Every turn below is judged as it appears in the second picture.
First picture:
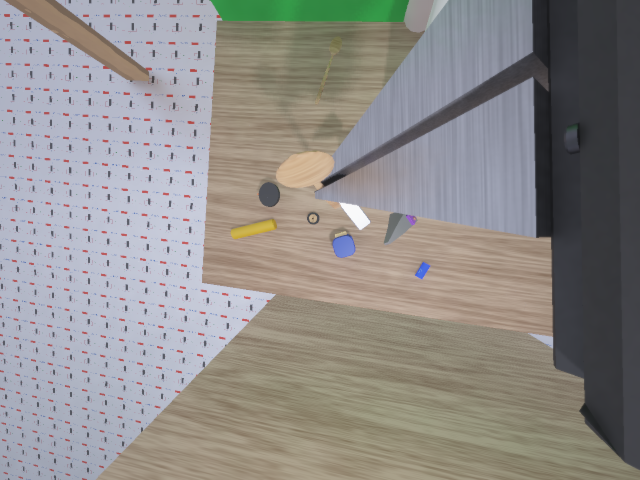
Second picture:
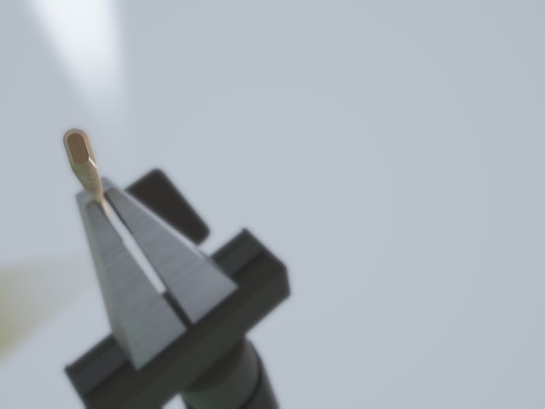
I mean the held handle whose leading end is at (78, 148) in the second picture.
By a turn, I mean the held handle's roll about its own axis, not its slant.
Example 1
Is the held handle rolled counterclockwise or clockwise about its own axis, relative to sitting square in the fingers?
clockwise
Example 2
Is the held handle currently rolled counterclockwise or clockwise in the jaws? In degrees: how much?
clockwise, 19.3°
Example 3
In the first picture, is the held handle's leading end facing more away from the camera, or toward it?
away
